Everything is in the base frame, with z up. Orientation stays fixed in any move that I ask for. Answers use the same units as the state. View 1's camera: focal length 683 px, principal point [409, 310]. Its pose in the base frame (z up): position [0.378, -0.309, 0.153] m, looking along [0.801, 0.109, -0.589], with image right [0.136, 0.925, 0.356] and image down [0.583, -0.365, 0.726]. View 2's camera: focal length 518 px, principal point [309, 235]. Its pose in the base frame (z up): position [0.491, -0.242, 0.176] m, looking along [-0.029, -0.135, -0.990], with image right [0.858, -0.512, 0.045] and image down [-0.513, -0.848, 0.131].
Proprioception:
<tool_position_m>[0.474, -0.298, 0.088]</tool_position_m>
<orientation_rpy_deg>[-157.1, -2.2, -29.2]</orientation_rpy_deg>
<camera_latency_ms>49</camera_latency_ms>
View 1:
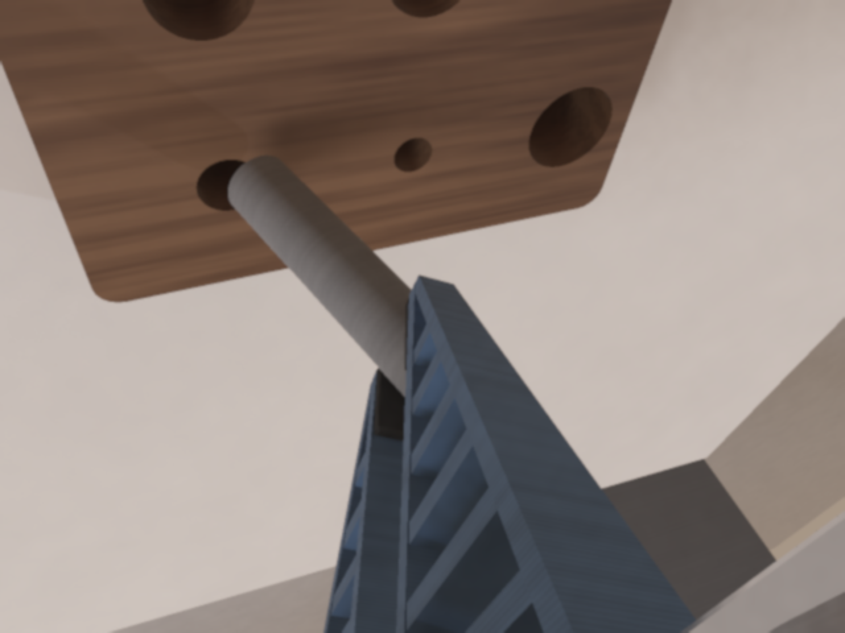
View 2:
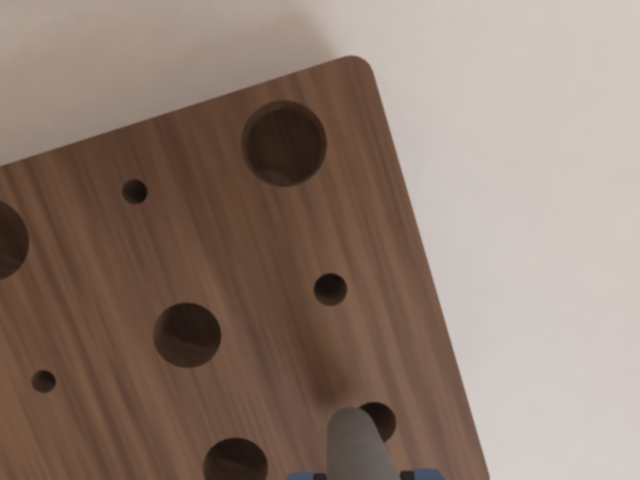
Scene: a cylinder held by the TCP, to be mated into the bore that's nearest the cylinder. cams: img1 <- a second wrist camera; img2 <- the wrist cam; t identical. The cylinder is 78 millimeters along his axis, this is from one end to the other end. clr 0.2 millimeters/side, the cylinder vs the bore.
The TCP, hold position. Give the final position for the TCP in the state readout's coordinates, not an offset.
[0.474, -0.298, 0.088]

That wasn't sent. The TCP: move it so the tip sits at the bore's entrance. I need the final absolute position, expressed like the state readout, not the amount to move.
[0.479, -0.304, 0.079]
